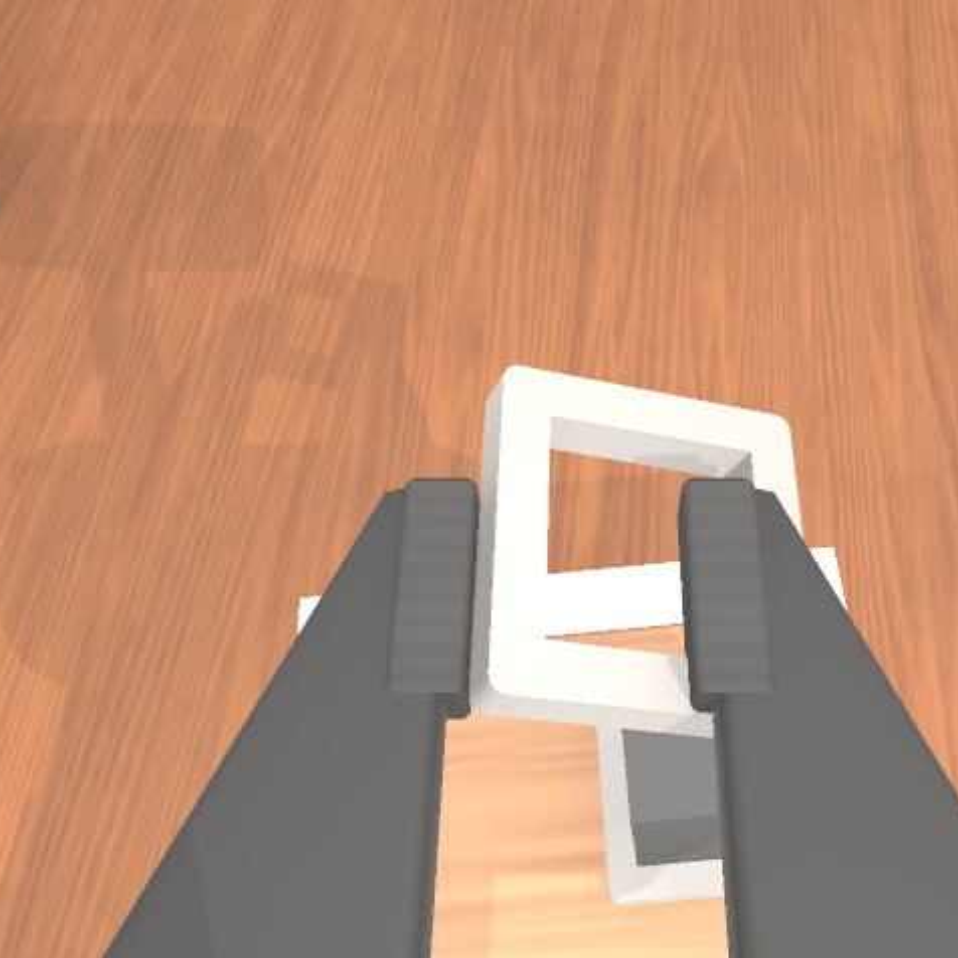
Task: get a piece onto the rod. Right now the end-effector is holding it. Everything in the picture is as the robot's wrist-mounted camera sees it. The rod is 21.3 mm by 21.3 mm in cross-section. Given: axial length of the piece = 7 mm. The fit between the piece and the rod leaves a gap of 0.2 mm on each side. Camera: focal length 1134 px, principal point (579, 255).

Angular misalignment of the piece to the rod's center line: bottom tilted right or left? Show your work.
Bottom at (630, 562)
10 mm back along its center line: (671, 523)
If it were straight, that would be at (627, 523)
The difference has a component of 44.4 px right
At about 10.94 px/mm, that's 44.4 / 10.94 = 4.1 mm
Its tail end leans asin(4.1 / 10) = 24° that way, so its bottom points left
=> Left

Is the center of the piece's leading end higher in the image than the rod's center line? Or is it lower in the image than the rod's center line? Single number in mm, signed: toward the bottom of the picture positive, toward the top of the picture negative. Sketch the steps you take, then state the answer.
Bottom at (630, 562), rod at (695, 735)
Gap along the axis ≈ 67.2 mm
Pushed straight on, it lands at (644, 727)
Its miss has a component of 9.7 px toward the top of the picture
Scale that way ≈ 7.25 px/mm
Offset = 9.7 / 7.25 = 1.3 mm
=> -1.3

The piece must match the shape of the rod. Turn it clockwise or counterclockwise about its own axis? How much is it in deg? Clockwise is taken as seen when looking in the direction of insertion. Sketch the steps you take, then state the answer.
Across its bottom, its midline runs from (476, 539) to (773, 583)
Matched to the rod, that would run from (476, 552) to (772, 571)
So it's rolled about 5° clockwise
=> Counterclockwise, 5°
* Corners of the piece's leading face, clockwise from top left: (485, 394), (759, 444), (790, 746), (465, 713)
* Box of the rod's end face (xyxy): [616, 654, 781, 823]
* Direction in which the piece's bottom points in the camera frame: [-0.34, 0.56, 0.75]
